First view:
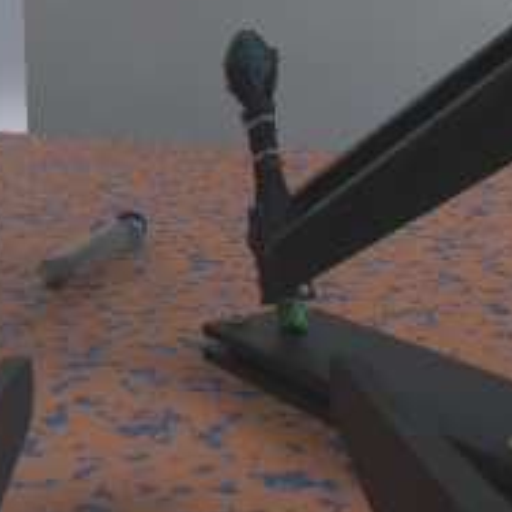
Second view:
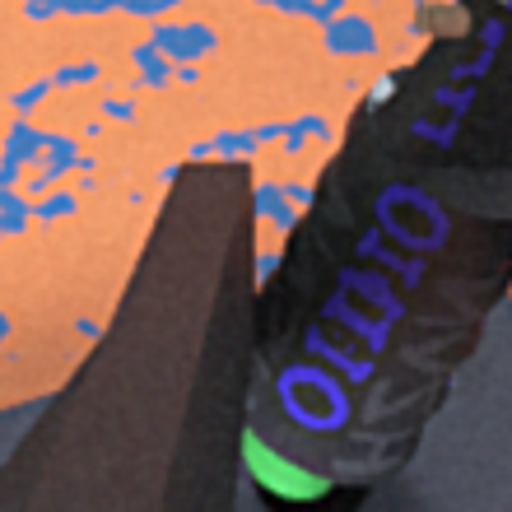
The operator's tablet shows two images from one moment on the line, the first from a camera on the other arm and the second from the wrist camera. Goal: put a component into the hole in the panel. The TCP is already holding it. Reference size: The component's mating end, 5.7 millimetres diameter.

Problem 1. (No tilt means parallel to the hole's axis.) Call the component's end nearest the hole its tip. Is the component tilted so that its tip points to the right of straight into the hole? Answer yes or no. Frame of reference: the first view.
yes
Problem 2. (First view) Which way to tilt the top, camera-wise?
Toward the camera.
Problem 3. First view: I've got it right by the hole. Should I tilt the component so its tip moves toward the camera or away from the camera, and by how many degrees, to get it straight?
Tip away from the camera, 22°
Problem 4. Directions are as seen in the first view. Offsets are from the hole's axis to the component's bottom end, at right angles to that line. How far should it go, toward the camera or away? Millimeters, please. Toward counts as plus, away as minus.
-1.4 mm
